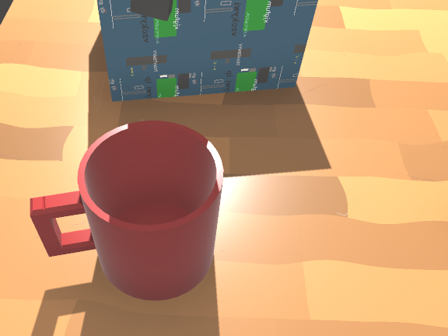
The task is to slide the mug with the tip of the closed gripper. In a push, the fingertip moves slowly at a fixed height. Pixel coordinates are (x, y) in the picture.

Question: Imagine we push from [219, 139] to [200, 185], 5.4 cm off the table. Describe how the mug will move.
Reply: It slides, and turns clockwise by about 15° (seen from above).

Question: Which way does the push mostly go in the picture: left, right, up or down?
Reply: down
